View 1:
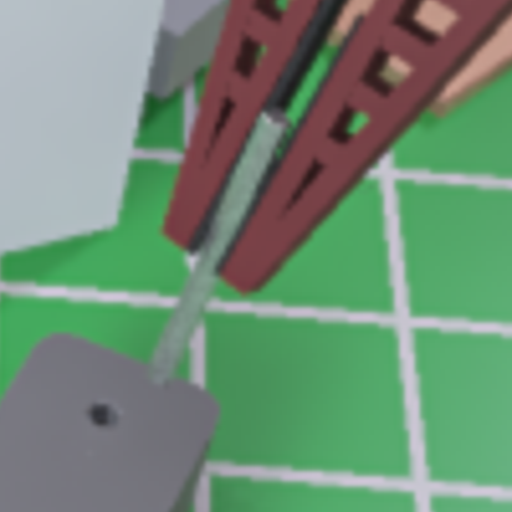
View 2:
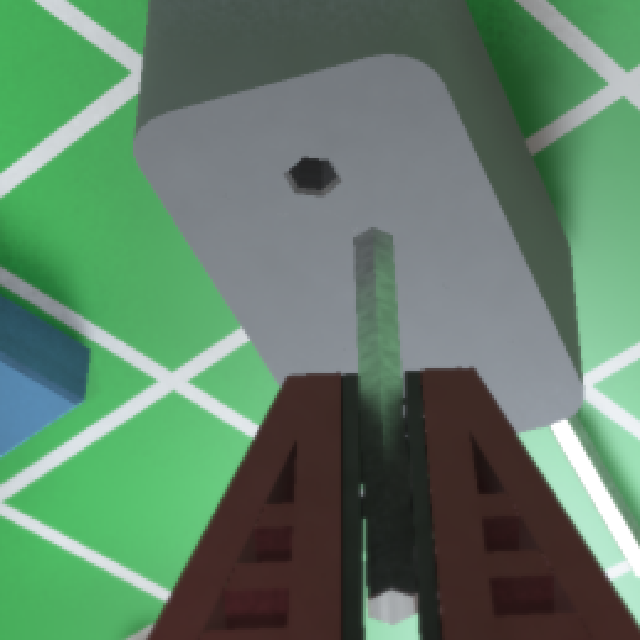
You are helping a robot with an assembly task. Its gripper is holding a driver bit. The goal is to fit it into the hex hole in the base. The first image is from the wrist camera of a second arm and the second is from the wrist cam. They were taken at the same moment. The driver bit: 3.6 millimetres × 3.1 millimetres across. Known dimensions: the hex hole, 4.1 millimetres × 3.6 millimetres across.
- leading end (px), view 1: (158, 377)
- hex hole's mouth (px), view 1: (104, 413)
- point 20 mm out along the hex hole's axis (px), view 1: (127, 313)
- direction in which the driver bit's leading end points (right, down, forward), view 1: [-0.20, 0.67, 0.72]
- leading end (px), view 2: (373, 244)
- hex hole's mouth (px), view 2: (312, 176)
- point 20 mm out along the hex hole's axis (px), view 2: (308, 359)
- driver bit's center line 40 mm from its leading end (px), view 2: (391, 595)
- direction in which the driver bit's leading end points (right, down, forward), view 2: [-0.09, -0.59, 0.80]
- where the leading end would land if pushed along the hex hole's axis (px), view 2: (373, 155)
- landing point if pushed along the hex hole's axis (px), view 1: (145, 426)
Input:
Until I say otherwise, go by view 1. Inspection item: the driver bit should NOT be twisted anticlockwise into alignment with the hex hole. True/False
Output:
False
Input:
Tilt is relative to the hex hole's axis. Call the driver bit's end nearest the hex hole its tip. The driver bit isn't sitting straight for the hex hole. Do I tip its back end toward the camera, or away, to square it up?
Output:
Toward
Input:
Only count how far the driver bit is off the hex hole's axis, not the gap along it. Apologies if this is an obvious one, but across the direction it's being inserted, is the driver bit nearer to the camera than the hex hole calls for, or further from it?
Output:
nearer
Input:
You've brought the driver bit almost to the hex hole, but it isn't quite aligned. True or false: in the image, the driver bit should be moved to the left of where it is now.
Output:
True
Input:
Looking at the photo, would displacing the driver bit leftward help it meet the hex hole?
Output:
Yes
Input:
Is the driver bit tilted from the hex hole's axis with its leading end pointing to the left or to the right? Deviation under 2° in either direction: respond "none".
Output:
left
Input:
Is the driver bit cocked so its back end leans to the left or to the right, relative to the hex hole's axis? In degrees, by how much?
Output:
right, 8°
